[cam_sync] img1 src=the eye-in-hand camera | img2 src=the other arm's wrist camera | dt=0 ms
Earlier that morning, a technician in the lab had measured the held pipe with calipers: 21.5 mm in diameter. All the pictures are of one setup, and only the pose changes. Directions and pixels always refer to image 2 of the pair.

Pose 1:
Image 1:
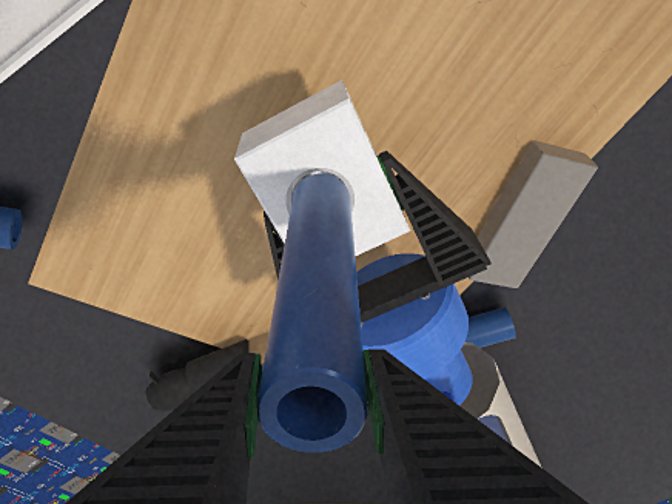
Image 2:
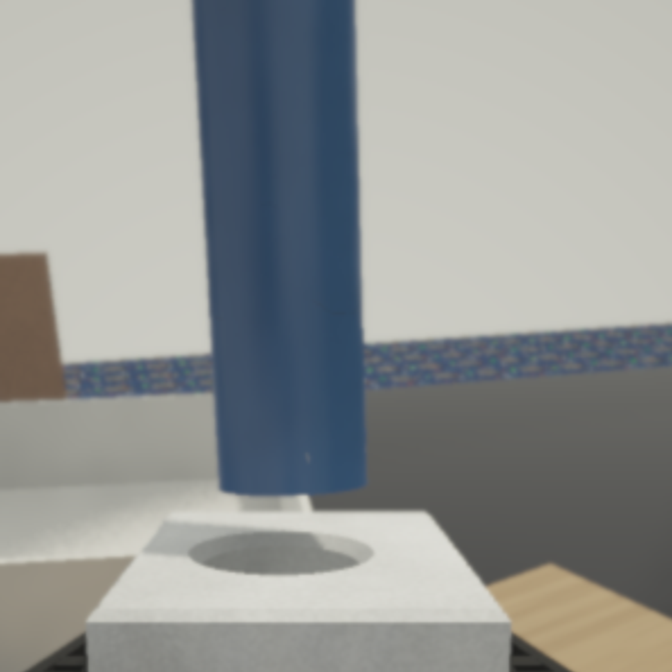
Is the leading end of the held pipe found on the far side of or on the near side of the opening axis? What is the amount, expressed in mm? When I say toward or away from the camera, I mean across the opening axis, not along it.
Far side, 2.8 mm
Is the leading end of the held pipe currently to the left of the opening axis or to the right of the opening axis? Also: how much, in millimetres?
Right, 1.7 mm
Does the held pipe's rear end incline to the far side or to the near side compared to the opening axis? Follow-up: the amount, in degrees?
Far side, 2°

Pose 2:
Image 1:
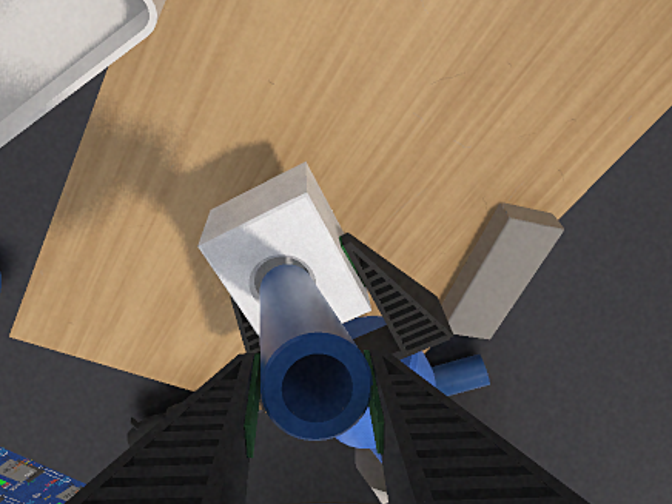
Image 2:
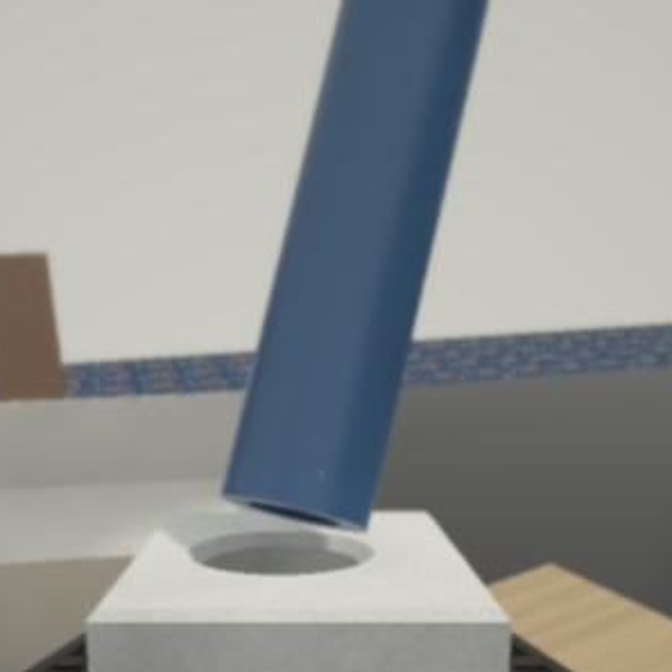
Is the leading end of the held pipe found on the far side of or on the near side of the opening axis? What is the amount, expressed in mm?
Near side, 1.0 mm
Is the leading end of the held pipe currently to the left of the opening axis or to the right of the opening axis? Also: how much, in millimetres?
Right, 1.8 mm
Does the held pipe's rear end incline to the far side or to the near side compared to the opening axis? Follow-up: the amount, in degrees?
Far side, 17°
